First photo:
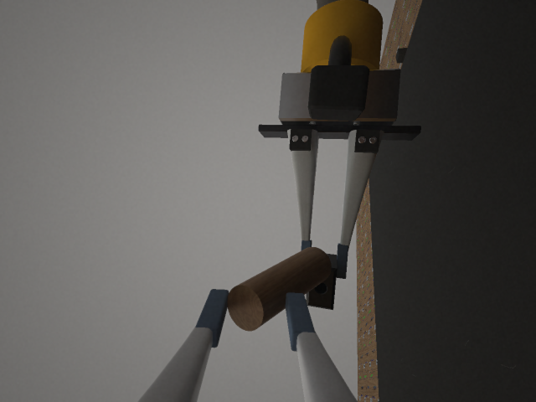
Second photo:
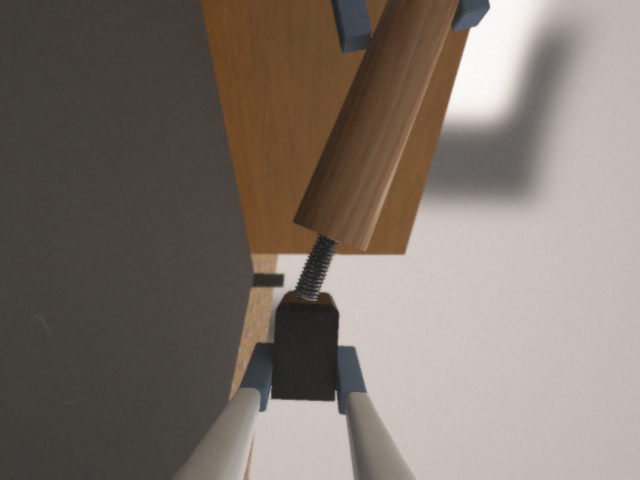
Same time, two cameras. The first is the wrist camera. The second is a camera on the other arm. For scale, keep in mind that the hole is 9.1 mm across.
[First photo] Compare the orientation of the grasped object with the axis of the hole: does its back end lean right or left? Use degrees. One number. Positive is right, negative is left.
-19

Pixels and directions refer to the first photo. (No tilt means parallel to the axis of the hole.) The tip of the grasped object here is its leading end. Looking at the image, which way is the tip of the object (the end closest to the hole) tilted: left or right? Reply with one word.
right

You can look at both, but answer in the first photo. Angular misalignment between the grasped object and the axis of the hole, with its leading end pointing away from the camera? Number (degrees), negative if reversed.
+5

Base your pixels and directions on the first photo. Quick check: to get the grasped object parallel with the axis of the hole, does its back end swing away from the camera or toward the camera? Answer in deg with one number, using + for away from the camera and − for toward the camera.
+5

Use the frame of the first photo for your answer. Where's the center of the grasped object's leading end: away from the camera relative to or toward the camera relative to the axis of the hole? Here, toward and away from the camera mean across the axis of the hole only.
toward
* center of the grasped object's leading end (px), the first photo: (324, 258)
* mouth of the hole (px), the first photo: (320, 288)
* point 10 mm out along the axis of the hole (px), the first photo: (320, 294)
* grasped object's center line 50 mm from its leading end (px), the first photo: (293, 277)
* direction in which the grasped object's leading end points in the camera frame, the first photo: [0.54, -0.04, 0.84]
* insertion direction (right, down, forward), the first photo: [0.25, -0.15, 0.96]
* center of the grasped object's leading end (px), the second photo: (304, 295)
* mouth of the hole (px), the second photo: (308, 296)
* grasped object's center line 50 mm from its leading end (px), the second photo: (366, 143)
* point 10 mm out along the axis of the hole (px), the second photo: (309, 271)
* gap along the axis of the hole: 4 mm
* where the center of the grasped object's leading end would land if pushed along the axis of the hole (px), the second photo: (304, 310)
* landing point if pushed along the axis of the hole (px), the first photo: (324, 255)
